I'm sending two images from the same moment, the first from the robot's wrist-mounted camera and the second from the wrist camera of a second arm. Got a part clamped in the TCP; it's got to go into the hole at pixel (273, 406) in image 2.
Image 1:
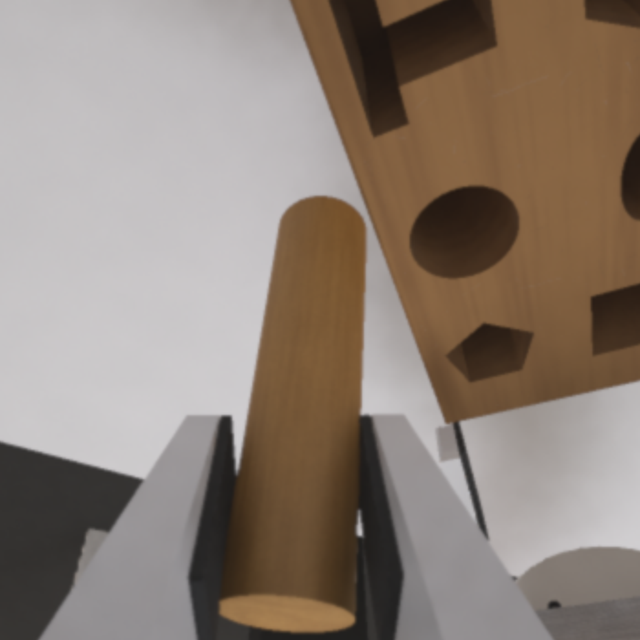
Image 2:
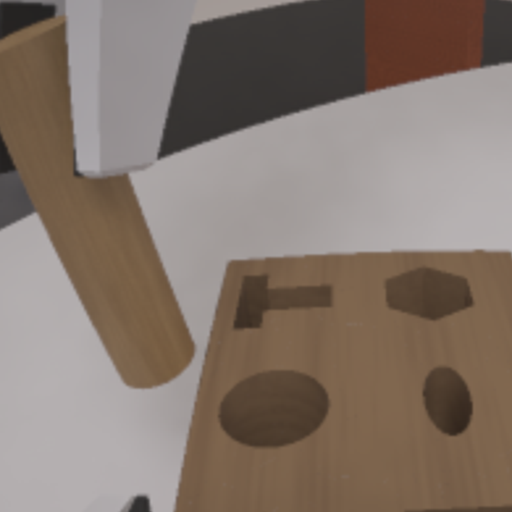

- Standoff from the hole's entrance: 4.0 mm

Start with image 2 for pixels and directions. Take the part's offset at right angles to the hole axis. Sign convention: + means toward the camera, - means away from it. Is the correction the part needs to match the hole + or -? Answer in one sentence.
The correction is +.
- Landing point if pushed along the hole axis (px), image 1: (322, 224)
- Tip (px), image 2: (156, 359)
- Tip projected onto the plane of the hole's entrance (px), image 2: (160, 371)

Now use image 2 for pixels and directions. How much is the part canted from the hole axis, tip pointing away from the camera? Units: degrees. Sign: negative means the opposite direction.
1
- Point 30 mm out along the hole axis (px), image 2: (255, 300)
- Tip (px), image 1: (322, 233)
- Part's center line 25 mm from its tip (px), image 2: (121, 281)

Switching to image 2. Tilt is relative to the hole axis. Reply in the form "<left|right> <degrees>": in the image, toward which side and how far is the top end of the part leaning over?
left 6

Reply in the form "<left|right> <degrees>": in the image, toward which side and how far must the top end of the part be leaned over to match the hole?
right 6
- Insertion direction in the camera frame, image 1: [0.00, -0.78, 0.63]
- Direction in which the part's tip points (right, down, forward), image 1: [0.08, -0.83, 0.56]
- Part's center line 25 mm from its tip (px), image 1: (314, 313)
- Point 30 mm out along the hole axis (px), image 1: (487, 320)
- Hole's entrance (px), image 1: (463, 235)

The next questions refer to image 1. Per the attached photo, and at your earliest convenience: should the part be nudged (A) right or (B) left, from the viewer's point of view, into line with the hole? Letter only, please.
A
